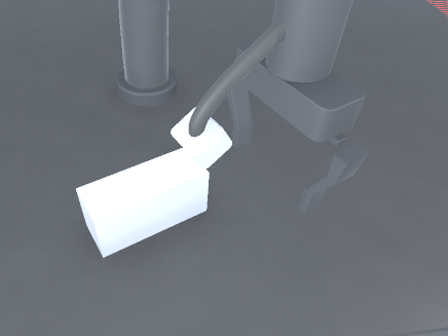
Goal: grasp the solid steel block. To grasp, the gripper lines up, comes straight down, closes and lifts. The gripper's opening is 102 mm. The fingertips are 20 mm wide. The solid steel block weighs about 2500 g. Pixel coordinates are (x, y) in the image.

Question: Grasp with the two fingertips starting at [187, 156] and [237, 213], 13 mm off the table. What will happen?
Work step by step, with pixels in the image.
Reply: Way in: clear.
Between the pads: nothing. They close 9 mm to the side of it.
Answer: The fingers miss it, and close on air.
